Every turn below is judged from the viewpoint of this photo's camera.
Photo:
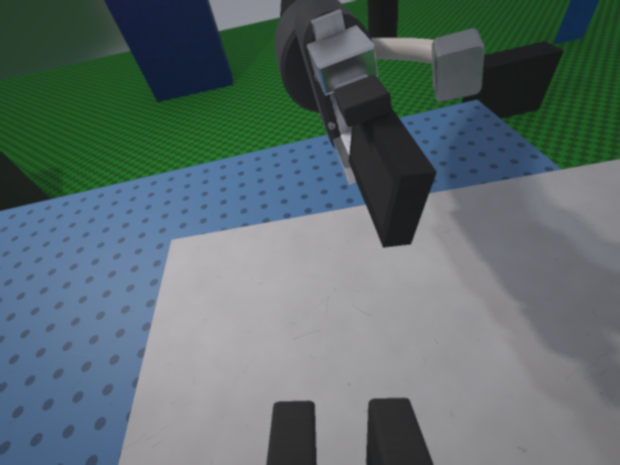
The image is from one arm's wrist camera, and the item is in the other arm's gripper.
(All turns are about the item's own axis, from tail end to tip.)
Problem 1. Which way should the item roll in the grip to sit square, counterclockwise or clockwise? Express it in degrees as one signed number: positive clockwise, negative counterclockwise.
-17

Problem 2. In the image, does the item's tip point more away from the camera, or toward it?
Toward
